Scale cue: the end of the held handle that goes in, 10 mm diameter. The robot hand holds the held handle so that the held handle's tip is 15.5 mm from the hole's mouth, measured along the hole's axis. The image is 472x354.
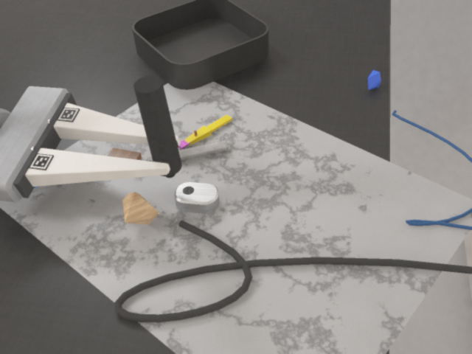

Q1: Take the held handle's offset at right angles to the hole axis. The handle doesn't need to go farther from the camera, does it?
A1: No, it doesn't.
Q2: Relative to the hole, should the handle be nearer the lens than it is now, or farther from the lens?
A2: Nearer
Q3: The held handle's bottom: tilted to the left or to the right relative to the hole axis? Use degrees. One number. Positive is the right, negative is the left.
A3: 3
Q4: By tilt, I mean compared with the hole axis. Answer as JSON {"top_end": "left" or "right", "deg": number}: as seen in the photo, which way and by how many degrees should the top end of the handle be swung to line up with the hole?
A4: {"top_end": "right", "deg": 3}
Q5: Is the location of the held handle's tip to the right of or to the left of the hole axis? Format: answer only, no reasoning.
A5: left
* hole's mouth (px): (188, 190)
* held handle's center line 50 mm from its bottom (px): (160, 133)
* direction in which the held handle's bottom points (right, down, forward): [0.09, 0.70, 0.71]
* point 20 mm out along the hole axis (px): (186, 174)
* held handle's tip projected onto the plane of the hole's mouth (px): (172, 186)
